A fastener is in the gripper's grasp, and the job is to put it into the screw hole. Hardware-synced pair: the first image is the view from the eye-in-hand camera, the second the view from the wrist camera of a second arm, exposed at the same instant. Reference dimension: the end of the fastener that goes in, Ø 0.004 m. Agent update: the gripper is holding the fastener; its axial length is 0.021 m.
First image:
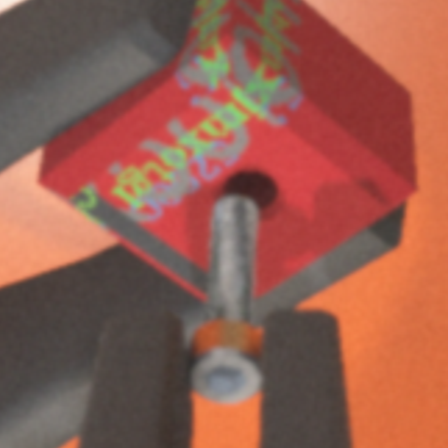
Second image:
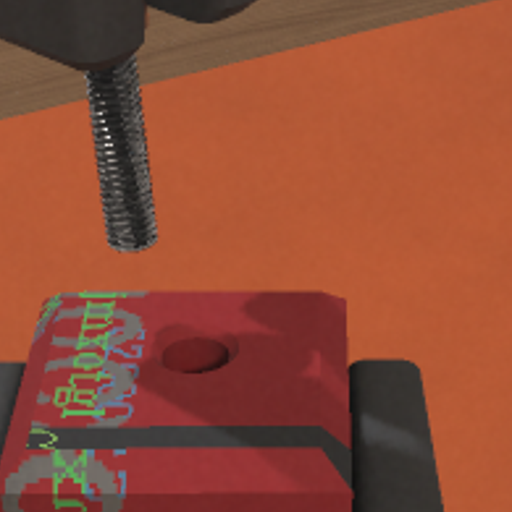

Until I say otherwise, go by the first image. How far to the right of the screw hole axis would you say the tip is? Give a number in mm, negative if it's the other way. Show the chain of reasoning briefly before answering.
Tip at [235, 211], screw hole at [250, 196]
Gap along the axis ≈ 8.0 mm
Pushed straight in, it lands at [237, 152]
Its miss has a component of 14.0 px to the left
Scale that way ≈ 10.82 px/mm
Offset = 14.0 / 10.82 = 1.3 mm
Answer: -1.3

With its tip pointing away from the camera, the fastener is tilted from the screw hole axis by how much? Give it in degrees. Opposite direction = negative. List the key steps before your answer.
Tip at [235, 211]
20 mm back along its center line: [226, 369]
If it were straight, that would be at [227, 381]
The difference has a component of 11.5 px nearer to the camera
At about 8.28 px/mm, that's 11.5 / 8.28 = 1.4 mm
Its tail end leans asin(1.4 / 20) = 4° that way, so its tip points further from the camera
Answer: 4

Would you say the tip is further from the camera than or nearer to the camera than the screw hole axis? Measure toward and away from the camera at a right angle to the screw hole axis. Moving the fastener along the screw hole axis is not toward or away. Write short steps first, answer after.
The first image: tip at [235, 211], screw hole at [250, 196]
The second image: tip at [132, 241], screw hole at [194, 348]
Let g be the gap along the axis, d the offset away from the first image's camera, and s the offset to the right in the first image
s ≈ -1.3 mm
In the first image it looks 1.4 mm out along the axis: 0.67 g + 0.74 d = 1.4
In the second image it looks 8.5 mm out along the axis: 0.83 g - 0.44 d + 0.35 s = 8.5
Solving: g = 8.0 mm, d = -5.3 mm
Answer: Nearer
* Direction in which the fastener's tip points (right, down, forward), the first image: [-0.02, -0.66, 0.75]
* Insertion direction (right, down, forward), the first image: [-0.02, -0.71, 0.71]
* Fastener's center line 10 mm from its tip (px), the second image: [117, 122]
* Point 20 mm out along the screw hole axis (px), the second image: [182, 117]
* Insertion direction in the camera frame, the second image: [0.00, 0.84, 0.54]
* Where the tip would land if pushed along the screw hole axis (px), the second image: [139, 327]
